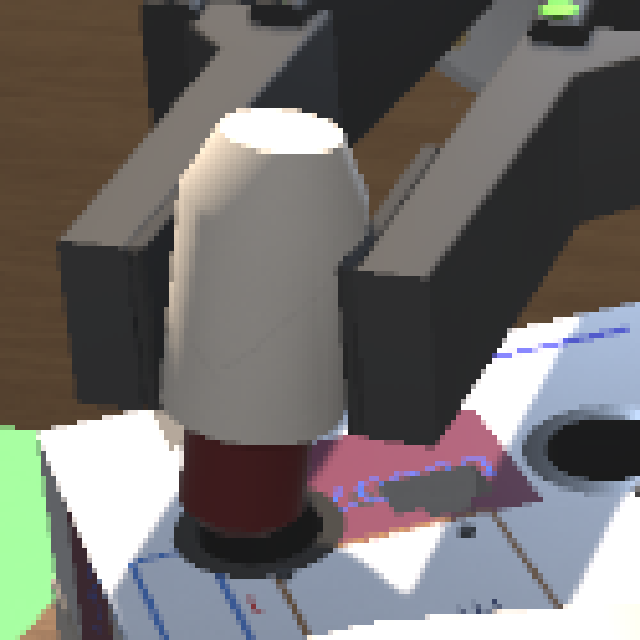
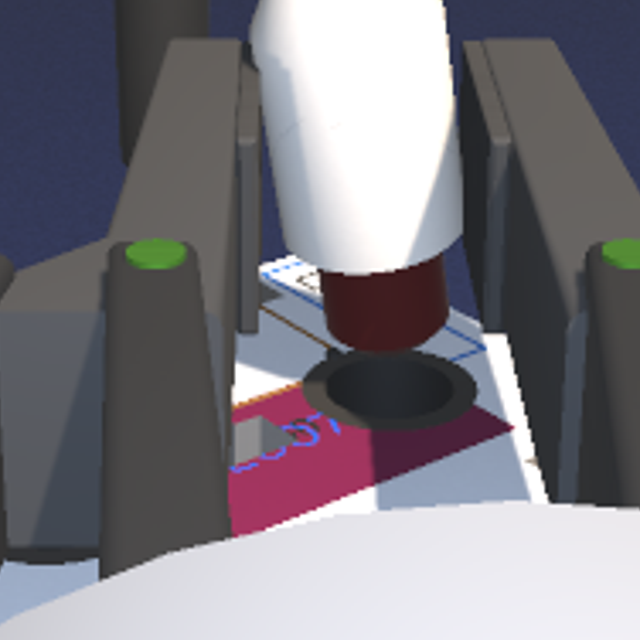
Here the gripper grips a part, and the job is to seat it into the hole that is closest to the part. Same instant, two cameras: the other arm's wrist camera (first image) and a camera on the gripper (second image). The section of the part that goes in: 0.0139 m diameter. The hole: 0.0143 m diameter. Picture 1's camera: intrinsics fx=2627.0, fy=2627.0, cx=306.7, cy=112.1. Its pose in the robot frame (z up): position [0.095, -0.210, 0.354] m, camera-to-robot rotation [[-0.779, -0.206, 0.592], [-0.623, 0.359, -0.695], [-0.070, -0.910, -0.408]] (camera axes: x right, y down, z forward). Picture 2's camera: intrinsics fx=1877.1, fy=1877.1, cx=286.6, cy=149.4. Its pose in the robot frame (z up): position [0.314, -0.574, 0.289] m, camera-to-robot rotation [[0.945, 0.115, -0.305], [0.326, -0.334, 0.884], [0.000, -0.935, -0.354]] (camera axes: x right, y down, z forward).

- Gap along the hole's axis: 4.6 mm
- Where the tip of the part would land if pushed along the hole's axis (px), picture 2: (388, 368)
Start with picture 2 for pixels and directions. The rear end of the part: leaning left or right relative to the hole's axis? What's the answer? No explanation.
Left
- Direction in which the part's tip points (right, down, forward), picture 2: [0.14, 0.88, 0.46]
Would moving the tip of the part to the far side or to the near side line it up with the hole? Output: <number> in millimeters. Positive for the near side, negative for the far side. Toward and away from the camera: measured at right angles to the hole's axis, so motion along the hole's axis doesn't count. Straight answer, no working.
4.7
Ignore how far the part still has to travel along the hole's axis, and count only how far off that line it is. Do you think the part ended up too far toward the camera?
No
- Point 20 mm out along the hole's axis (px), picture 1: (245, 373)
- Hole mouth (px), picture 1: (259, 528)
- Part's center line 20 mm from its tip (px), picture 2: (368, 176)
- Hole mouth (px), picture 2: (389, 387)
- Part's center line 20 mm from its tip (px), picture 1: (257, 352)
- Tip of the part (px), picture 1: (239, 516)
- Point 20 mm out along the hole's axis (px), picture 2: (393, 220)
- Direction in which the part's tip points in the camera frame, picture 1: [-0.10, 0.93, 0.35]
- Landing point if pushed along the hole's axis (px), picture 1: (242, 551)
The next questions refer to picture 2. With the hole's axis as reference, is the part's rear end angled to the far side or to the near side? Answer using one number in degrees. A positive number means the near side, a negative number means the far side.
7
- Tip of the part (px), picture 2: (389, 331)
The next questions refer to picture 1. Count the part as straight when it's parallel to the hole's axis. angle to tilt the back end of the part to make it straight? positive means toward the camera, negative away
+3°
